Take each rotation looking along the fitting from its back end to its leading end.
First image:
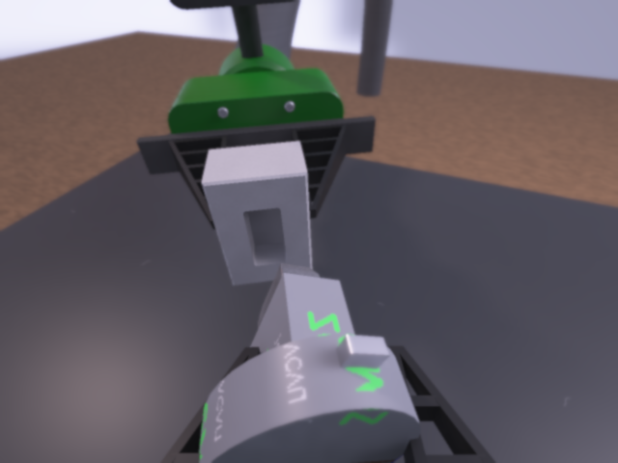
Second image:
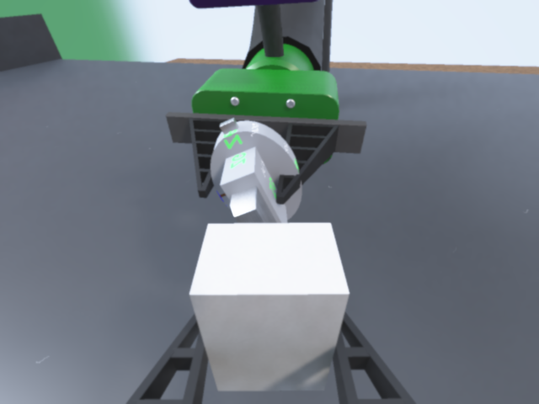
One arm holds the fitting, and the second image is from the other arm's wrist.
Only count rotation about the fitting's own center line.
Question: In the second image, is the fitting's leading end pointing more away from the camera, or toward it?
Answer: toward
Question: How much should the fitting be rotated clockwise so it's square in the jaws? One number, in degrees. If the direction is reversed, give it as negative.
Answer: -23
